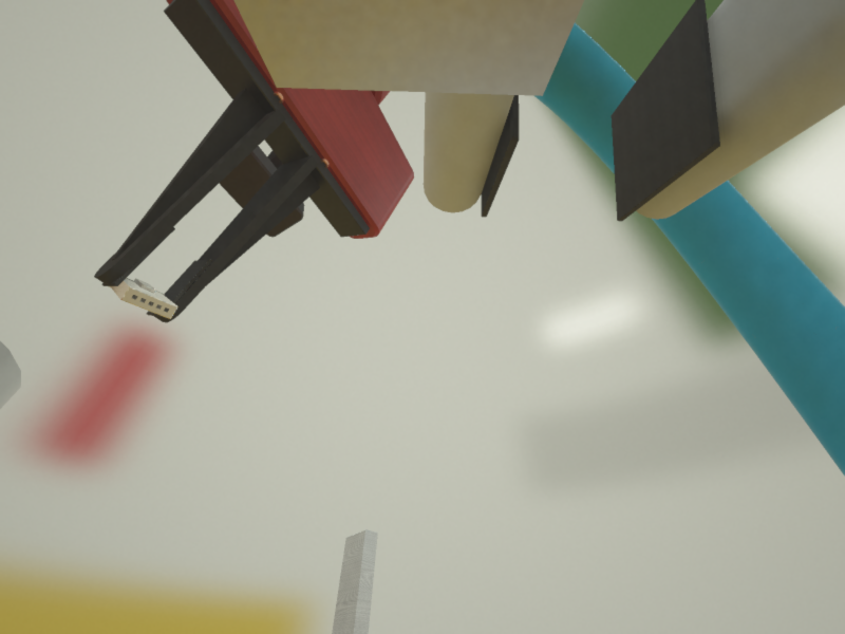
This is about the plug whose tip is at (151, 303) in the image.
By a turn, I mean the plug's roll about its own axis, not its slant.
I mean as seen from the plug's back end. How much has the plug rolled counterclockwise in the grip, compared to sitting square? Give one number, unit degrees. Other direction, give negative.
-13
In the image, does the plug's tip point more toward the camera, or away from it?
Toward
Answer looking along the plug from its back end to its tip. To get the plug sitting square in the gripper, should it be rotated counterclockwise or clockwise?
Counterclockwise
